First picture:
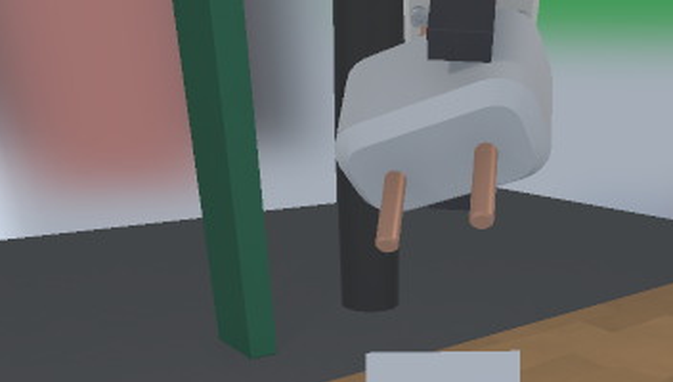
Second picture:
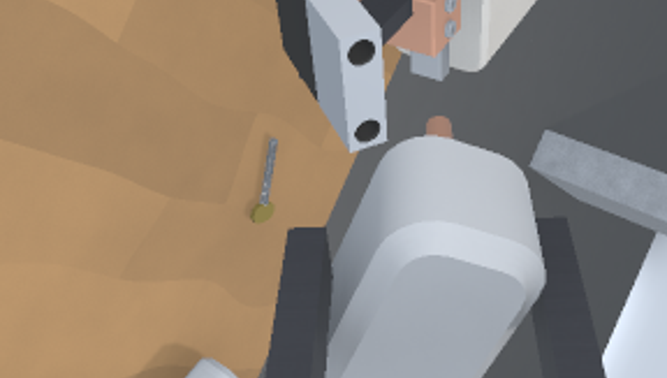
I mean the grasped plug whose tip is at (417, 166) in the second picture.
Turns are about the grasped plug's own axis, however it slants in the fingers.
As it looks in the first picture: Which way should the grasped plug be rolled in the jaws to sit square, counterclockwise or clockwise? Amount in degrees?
24° clockwise
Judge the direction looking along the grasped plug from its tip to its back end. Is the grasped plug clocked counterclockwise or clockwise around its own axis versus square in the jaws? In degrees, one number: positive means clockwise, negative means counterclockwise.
-24
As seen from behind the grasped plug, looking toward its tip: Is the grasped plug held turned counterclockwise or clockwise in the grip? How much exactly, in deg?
24° clockwise
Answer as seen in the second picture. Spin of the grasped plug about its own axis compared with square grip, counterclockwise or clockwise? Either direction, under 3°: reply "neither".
clockwise
